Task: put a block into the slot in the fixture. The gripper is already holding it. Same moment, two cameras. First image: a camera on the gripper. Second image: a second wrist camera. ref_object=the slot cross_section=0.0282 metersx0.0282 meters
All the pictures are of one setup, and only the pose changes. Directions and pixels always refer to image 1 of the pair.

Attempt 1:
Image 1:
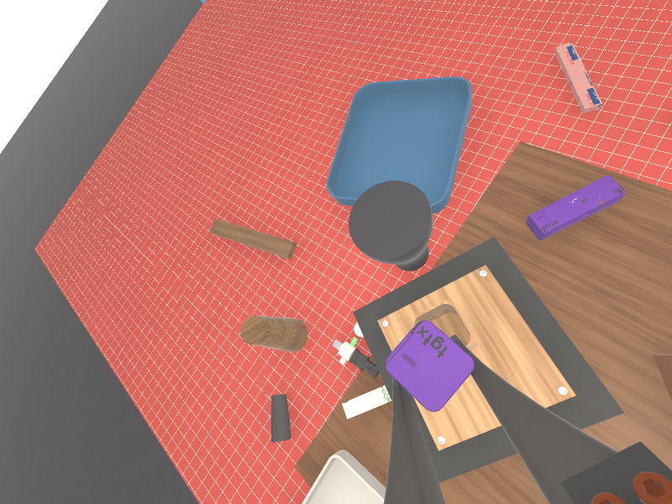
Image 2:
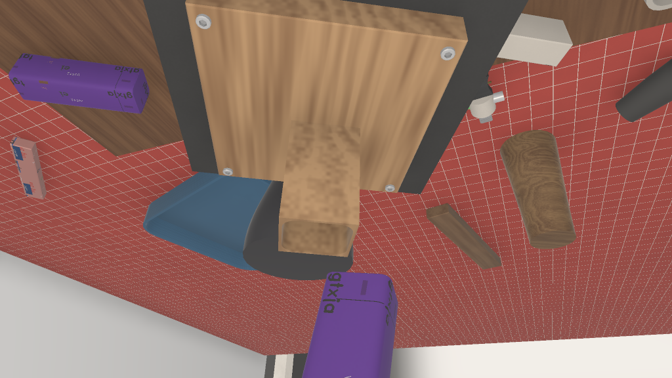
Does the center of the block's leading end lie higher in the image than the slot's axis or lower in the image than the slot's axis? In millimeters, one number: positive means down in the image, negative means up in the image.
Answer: +15.7
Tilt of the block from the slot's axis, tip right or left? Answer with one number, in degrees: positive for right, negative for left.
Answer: -12
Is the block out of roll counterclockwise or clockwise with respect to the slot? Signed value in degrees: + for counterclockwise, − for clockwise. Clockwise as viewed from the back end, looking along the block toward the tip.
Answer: +22
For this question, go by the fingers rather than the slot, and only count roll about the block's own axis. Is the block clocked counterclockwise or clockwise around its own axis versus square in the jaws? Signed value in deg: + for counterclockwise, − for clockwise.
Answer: +14

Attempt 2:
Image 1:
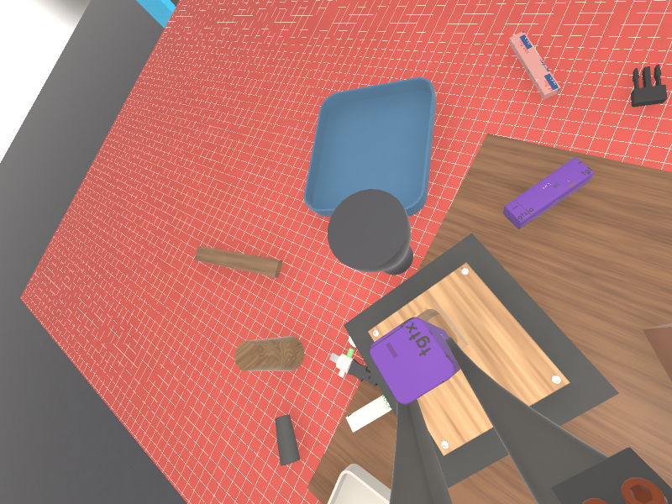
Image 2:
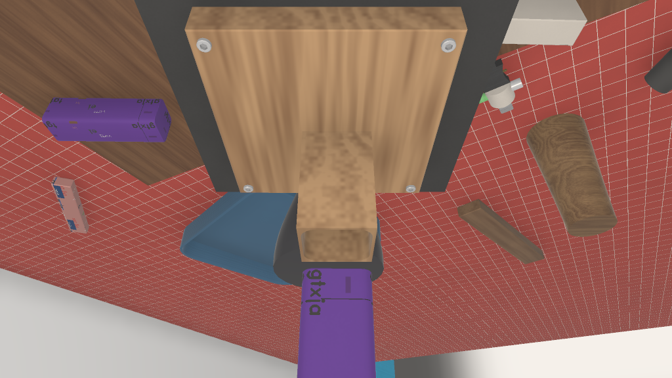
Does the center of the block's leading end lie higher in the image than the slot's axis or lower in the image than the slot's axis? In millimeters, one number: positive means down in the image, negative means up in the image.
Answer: +10.7
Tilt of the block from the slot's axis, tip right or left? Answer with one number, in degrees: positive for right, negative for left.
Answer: 0
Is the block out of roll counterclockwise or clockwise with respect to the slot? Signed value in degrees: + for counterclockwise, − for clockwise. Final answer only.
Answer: 0
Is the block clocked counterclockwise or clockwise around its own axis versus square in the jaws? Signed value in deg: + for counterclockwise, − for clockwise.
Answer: 0

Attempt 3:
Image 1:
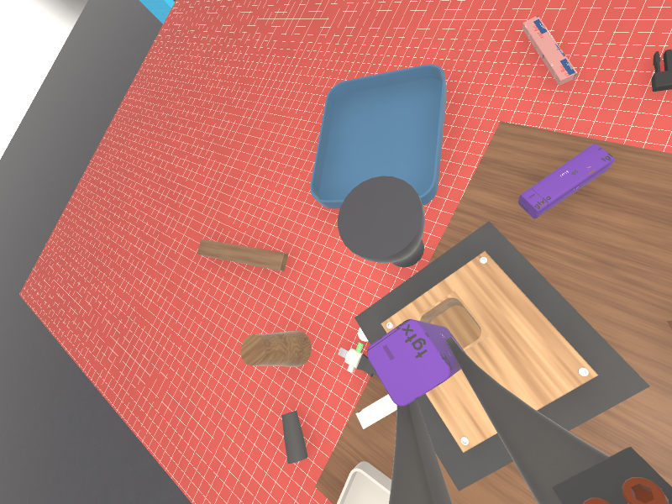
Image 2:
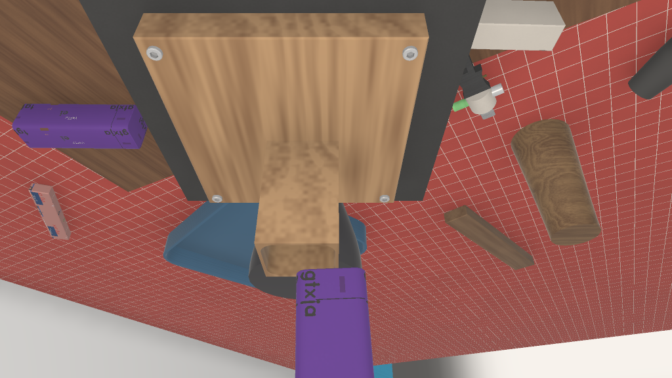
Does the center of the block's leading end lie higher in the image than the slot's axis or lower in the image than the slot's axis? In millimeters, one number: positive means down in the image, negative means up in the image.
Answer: +15.1
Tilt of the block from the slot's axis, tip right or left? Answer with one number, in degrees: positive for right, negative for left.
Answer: +2
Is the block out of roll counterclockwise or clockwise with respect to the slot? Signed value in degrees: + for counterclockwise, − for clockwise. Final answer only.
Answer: 0
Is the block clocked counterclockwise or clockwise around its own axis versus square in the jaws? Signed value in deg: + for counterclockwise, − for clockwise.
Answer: 0

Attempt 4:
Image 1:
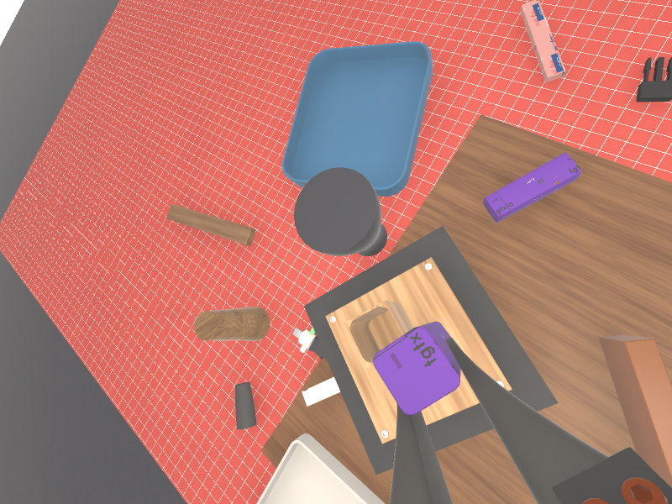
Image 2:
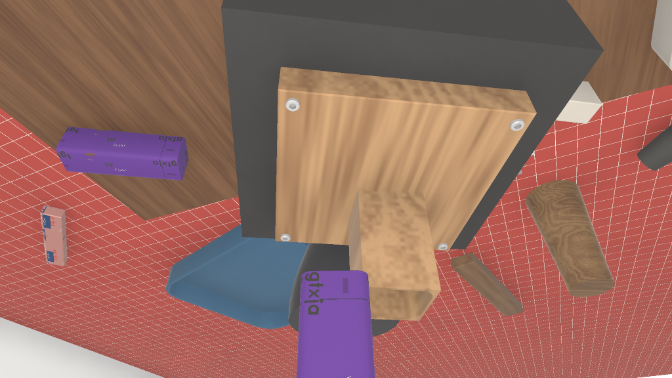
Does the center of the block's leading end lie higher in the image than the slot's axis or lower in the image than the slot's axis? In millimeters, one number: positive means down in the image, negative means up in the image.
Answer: +6.7
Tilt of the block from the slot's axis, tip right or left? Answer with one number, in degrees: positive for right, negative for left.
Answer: 0
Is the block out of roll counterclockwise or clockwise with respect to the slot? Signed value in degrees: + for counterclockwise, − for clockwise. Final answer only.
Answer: +7
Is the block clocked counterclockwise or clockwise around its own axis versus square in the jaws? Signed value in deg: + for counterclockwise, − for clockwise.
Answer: 0
